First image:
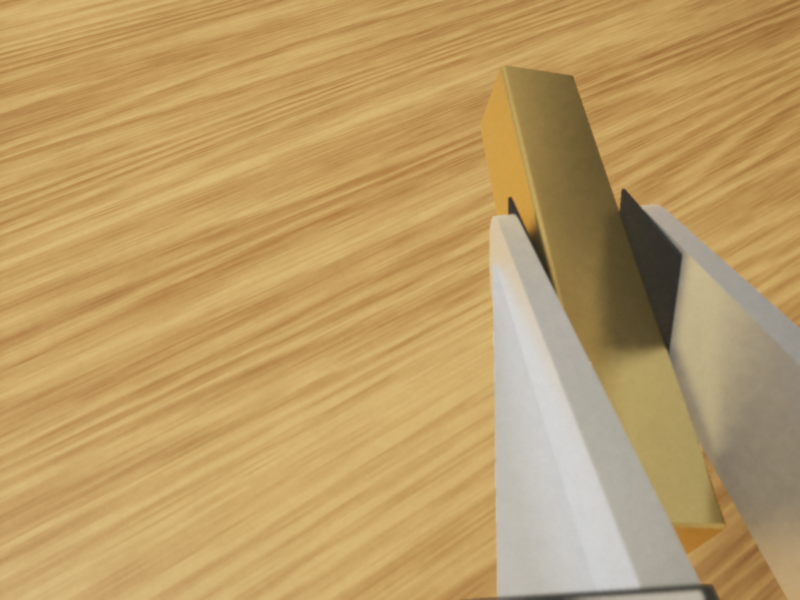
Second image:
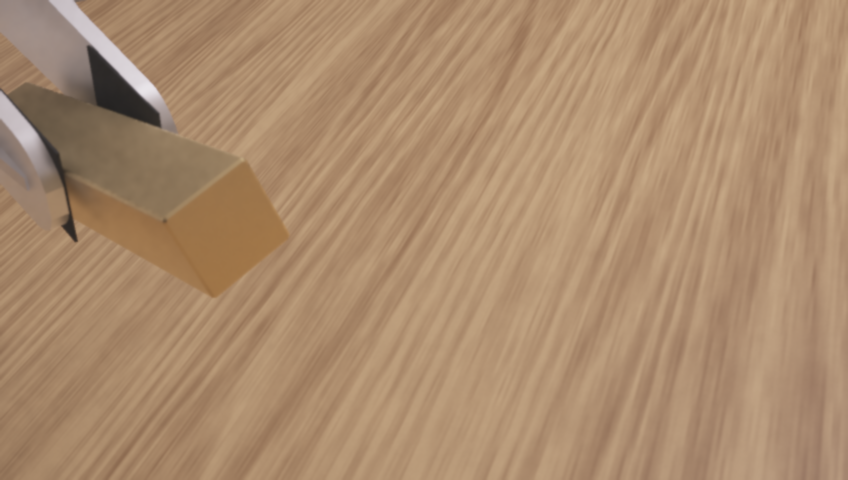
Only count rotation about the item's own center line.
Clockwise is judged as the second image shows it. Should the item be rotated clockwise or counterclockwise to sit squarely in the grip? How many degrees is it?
clockwise, 14 deg

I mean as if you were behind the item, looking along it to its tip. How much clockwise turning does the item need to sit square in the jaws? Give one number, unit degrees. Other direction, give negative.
-14
